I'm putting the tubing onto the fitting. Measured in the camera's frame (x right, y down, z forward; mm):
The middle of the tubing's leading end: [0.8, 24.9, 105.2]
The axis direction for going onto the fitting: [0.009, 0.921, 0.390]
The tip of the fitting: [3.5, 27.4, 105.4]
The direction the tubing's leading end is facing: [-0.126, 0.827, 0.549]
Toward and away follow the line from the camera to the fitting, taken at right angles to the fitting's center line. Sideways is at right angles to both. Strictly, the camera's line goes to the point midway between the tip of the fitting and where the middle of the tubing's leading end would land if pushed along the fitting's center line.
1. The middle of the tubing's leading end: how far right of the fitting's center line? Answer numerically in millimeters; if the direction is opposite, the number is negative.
-2.7
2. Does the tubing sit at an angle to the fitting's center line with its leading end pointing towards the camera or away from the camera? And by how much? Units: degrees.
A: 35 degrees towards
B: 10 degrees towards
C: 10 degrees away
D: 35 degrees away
C
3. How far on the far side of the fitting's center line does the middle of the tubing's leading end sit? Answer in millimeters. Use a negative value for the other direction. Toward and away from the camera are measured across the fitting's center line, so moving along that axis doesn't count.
0.7
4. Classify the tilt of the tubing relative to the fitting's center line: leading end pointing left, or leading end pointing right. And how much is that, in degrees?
left, 8 degrees
